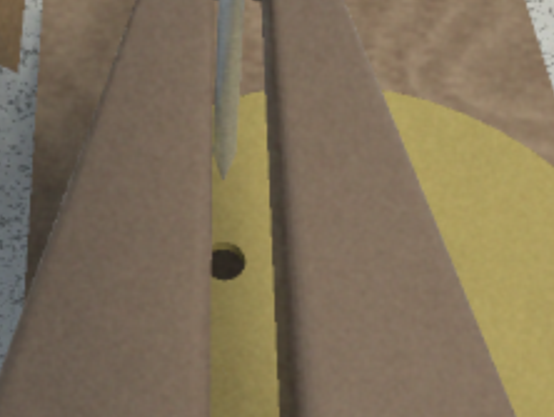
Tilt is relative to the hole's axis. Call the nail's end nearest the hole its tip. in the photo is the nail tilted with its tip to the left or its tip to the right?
right

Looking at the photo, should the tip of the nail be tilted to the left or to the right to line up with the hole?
To the left.

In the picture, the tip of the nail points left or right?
right

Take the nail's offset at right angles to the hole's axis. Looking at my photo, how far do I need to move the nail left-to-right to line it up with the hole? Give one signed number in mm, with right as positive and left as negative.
+1 mm

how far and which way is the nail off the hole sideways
1 mm left

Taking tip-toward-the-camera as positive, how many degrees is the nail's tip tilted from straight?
11.6 degrees

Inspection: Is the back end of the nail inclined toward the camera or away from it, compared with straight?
The back end is inclined 11.6° away from the camera.

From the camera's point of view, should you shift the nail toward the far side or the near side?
The near side

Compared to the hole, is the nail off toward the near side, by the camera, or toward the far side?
Toward the far side, 8 mm.

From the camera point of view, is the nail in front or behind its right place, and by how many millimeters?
Behind, 8 mm
